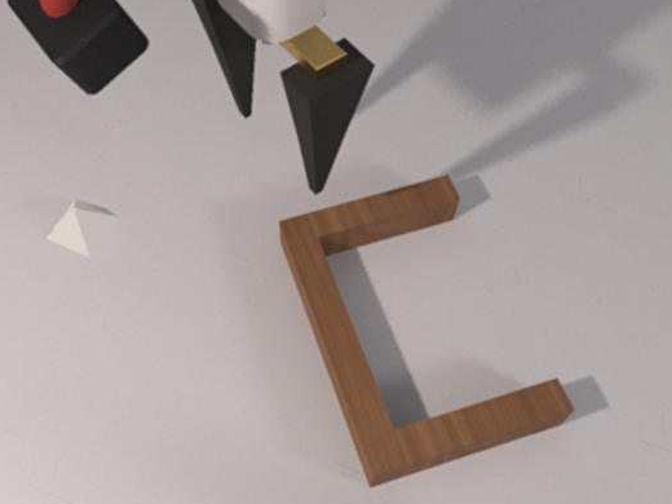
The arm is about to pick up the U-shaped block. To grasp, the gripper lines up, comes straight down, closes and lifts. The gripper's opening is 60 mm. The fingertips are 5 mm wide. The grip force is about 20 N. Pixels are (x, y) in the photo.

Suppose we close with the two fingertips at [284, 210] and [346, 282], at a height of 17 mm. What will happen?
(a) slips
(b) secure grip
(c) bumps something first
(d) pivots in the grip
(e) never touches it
b
